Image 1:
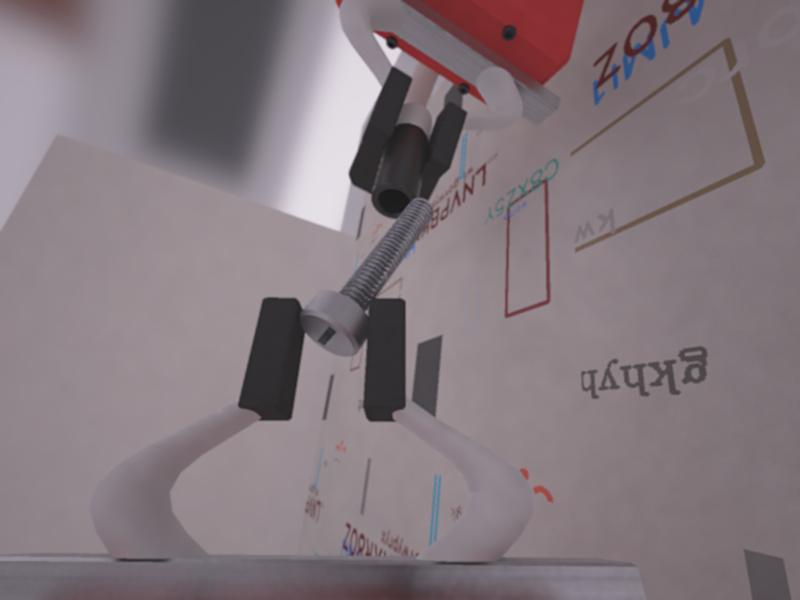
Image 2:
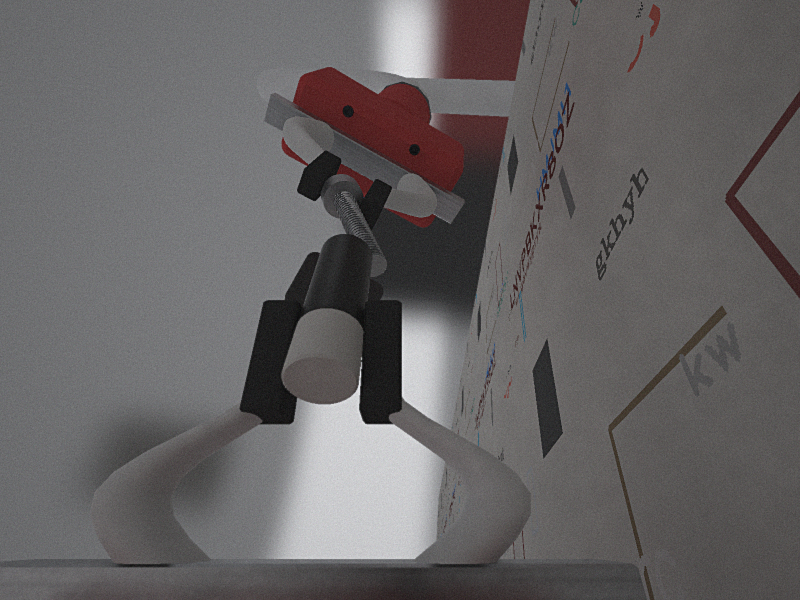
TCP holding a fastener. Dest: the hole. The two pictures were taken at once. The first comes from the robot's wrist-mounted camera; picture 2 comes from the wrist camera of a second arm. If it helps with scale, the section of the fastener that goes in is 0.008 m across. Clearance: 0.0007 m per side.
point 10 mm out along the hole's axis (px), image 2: x=350, y=238
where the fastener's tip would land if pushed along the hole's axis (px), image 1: x=423, y=201
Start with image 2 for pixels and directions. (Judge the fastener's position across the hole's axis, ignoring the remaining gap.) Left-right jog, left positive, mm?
8.2 mm
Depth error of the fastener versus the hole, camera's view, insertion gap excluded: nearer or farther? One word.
farther
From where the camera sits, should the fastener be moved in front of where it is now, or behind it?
in front
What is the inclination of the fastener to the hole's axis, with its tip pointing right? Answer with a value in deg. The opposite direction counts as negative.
19
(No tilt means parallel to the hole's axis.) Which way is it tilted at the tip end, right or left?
right
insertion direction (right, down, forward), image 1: [0.15, -0.82, 0.55]
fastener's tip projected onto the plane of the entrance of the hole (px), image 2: x=374, y=273
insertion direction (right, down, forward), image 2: [0.00, 0.62, -0.79]
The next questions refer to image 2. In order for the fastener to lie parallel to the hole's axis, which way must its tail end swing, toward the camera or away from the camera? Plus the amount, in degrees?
1° away
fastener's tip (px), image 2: x=374, y=266
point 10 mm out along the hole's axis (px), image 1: x=388, y=226
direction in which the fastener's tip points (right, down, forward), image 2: [0.32, 0.64, -0.70]
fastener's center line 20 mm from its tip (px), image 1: x=390, y=251
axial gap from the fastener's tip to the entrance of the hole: 3.3 mm
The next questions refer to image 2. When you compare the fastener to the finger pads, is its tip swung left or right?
right
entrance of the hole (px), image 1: x=393, y=202
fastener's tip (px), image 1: x=422, y=209
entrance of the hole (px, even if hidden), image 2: x=346, y=256
